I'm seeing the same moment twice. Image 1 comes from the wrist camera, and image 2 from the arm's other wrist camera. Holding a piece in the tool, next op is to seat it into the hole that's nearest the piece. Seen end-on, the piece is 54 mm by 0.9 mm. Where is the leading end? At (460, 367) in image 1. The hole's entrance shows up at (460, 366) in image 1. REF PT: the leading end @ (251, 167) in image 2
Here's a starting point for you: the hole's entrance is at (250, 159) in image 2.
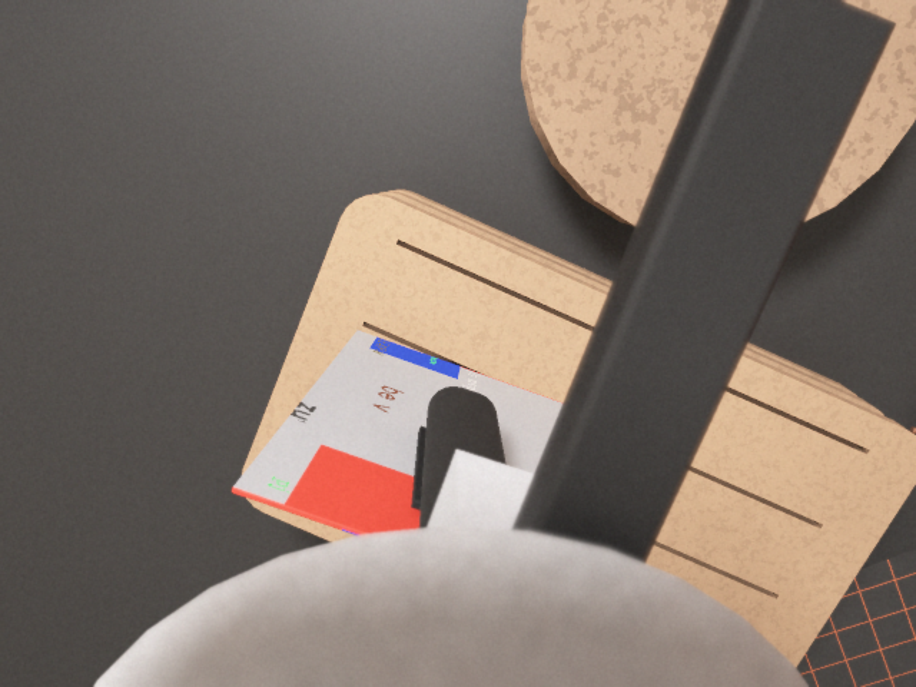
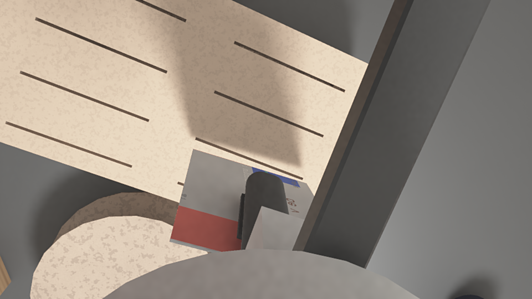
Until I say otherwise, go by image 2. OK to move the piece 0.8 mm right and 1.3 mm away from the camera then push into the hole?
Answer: No. That move goes the wrong way. Swing the piece's rear end 2° away from the camera, pivoting on its leading end. Turn it 4° clockwise, as seen from its rear end. Shift the piece 0.8 mm right and 1.3 mm towards the camera. Then slide it straight in.
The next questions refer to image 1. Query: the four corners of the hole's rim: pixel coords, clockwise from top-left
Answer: (367, 323), (554, 405), (552, 410), (365, 327)
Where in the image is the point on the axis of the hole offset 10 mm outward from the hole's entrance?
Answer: (457, 377)
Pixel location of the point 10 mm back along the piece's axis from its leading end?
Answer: (457, 380)
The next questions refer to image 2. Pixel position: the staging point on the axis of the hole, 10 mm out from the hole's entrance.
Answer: (252, 166)
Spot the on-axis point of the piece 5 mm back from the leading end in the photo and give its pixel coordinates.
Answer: (251, 170)
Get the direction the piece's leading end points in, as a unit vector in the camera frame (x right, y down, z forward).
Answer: [-0.11, -0.25, 0.96]
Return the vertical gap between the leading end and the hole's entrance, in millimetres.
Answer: 6.7 mm
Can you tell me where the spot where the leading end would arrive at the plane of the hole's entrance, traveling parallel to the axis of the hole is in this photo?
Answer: (249, 162)
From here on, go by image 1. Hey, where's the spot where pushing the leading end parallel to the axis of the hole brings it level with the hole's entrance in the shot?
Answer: (462, 361)
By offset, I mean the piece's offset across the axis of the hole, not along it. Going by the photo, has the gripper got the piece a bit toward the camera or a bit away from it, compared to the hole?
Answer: A bit toward the camera, 1.6 mm.
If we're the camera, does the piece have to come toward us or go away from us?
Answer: away from us
